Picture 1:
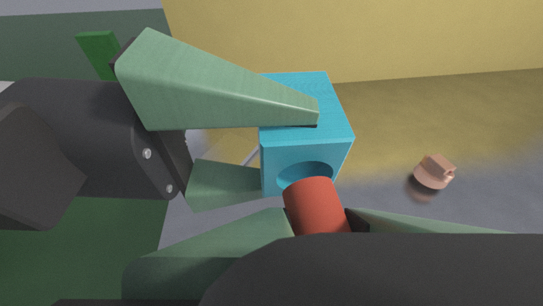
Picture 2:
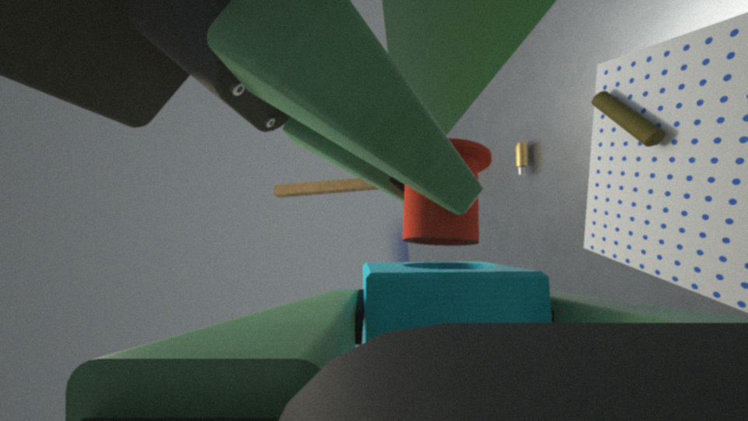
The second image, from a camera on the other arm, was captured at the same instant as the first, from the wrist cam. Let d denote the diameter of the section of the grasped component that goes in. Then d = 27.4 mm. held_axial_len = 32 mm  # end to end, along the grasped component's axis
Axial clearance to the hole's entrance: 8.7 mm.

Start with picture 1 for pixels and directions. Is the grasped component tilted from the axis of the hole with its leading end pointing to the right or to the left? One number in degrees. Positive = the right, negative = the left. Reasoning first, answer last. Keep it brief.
Leading end at [306, 188]
20 mm back along its center line: [318, 226]
If it were straight, that would be at [315, 226]
The difference has a component of 3.5 px to the right
At about 2.1 px/mm, that's 3.5 / 2.1 = 1.7 mm
Its rear end leans asin(1.7 / 20) = 5° that way, so its leading end points to the left
=> -5

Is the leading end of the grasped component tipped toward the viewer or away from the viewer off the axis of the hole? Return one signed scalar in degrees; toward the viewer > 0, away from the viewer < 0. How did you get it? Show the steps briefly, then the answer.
If it were straight, the grasped component would be seen about 63° from end-on
It's seen about 68° from end-on
Its rear end leans 68 - 63 = 5° away from the viewer, so its leading end points toward the viewer
=> +5

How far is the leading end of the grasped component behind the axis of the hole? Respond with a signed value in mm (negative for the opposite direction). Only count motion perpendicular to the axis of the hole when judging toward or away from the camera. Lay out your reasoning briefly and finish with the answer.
Picture 1: leading end at [306, 188], hole at [304, 177]
Picture 2: leading end at [439, 241], hole at [447, 265]
Let g be the gap along the axis, d the offset away from picture 1's camera, and s the offset to the right in picture 1
s ≈ -0.1 mm
In picture 1 it looks 6.0 mm out along the axis: 0.87 g + 0.5 d = 6.0
In picture 2 it looks -2.5 mm across the axis (right is positive): 0.86 d - 0.52 s = -2.5
Solving: g = 8.6 mm, d = -3.0 mm
=> -3.0
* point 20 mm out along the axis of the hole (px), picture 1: [311, 211]
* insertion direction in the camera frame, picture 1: [-0.09, -0.78, 0.62]
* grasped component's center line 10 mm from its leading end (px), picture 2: [440, 215]
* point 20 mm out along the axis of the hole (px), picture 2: [445, 211]
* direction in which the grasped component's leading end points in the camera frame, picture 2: [-0.06, 0.98, -0.21]
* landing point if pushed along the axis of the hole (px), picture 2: [440, 265]
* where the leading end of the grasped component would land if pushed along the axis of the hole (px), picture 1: [303, 175]

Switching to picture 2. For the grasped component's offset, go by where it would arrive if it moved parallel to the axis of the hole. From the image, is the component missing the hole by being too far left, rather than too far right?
Yes

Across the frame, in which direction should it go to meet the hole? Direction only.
right

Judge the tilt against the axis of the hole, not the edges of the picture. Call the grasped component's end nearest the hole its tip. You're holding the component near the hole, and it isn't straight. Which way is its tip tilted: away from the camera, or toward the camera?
toward
